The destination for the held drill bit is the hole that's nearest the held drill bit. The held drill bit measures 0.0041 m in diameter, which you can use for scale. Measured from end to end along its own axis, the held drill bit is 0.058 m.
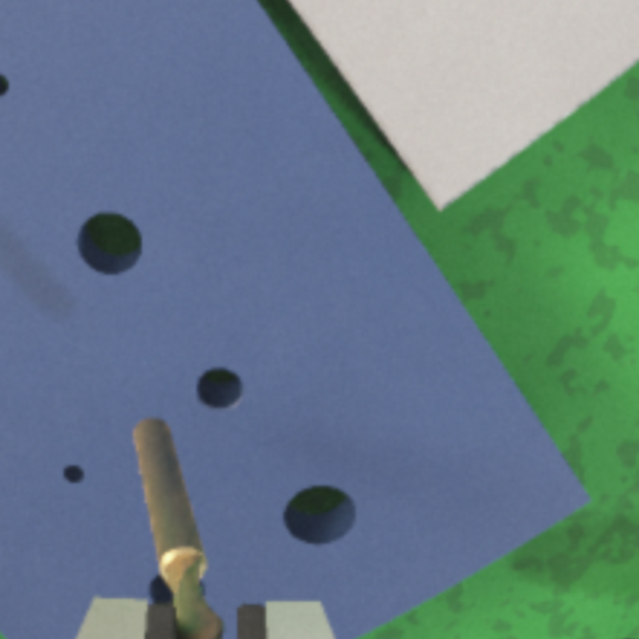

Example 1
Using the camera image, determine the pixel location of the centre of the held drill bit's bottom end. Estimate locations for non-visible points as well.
(151, 431)
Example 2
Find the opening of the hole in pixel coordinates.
(219, 389)
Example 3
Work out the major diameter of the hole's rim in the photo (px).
45
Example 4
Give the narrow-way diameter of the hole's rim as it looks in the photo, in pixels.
40
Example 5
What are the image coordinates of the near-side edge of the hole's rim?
(222, 369)
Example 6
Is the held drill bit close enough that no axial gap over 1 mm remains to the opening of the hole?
No
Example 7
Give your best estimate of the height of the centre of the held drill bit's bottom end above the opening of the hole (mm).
10
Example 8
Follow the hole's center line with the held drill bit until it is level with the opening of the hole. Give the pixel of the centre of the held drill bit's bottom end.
(159, 393)
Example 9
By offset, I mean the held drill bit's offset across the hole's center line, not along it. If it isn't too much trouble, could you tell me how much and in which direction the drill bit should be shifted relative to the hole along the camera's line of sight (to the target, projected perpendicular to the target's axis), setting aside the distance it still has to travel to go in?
2 mm toward the camera
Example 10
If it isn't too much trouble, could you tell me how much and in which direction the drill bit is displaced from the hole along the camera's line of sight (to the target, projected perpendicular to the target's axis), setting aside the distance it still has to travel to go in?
2 mm away from the camera
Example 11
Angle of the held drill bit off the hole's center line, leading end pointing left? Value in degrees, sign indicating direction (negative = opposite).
+11
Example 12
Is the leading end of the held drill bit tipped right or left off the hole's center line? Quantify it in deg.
11° left
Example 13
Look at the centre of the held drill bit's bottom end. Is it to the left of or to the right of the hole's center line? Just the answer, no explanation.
Left
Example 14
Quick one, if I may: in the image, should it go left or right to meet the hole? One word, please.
right
